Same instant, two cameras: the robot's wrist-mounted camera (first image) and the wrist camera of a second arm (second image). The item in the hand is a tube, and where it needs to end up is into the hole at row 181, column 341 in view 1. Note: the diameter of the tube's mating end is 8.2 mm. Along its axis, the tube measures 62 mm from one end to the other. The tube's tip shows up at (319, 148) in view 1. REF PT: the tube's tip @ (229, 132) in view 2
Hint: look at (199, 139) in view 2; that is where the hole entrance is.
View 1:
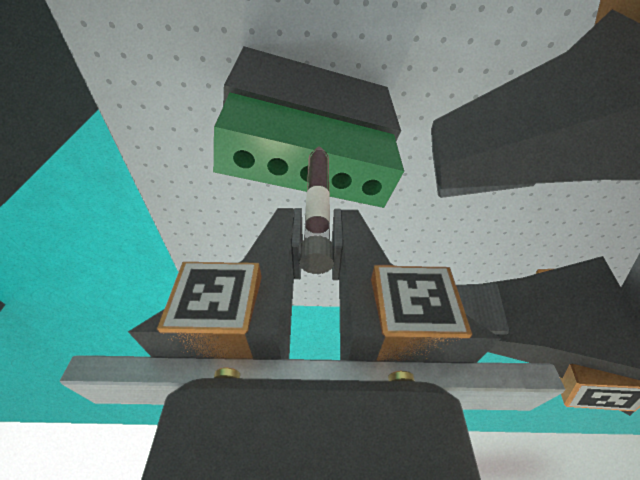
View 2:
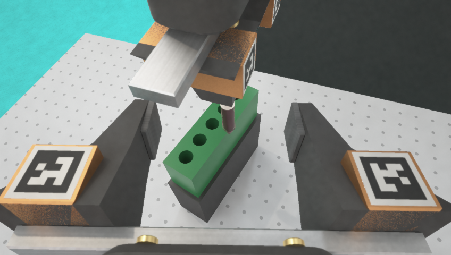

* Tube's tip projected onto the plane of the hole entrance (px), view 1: (319, 147)

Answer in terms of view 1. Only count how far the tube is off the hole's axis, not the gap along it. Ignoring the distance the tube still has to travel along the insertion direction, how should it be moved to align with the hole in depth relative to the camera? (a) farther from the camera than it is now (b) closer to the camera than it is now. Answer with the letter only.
a

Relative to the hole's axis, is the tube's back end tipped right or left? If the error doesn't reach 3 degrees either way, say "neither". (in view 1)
neither
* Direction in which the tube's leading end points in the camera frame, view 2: [0.05, 0.56, 0.83]
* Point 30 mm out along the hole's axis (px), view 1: (344, 227)

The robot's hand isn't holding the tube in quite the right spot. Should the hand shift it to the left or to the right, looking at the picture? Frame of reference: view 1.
It should shift it to the right.

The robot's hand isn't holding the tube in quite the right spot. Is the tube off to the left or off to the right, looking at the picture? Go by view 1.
It's off to the left.
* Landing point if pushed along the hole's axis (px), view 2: (229, 133)
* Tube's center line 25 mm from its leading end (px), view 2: (227, 109)
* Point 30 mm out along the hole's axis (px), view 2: (192, 112)
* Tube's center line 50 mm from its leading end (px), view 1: (317, 235)

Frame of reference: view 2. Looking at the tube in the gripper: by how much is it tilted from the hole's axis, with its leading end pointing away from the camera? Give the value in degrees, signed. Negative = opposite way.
0
